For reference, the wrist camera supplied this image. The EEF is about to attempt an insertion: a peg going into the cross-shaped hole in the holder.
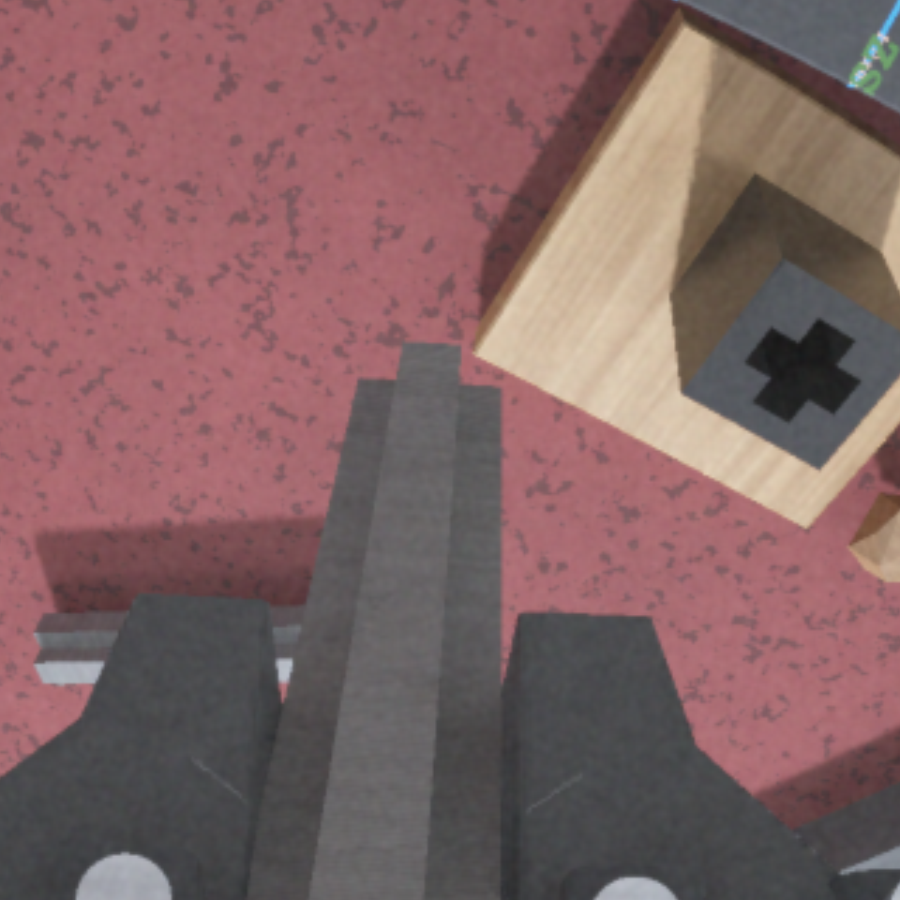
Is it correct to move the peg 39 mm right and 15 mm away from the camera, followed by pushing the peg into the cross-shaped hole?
Not yet. Swing the peg's rear end 4° left and 6° away from the camera, pivoting on its tip. Roll it 25° clockwise, as seen from its rear end. Then make that move, and slide it straight in.
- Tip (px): [428, 407]
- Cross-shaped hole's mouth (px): [803, 371]
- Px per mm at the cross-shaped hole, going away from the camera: 7.3
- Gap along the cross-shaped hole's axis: 28 mm
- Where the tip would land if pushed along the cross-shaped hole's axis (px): [457, 274]
